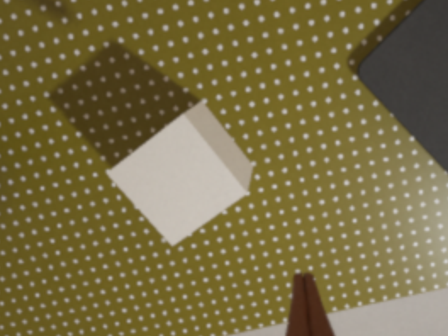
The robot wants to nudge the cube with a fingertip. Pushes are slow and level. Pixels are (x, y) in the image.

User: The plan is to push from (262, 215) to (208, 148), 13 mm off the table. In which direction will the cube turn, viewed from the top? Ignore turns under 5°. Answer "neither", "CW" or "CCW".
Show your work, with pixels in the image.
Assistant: In the image, it goes mostly up.
The center of mass is at (188, 169). Projected to the push's height, it's at (192, 162).
The push's line passes right of the center of mass.
Pushing up, right of the center of mass, turns it counterclockwise.
Answer: CCW
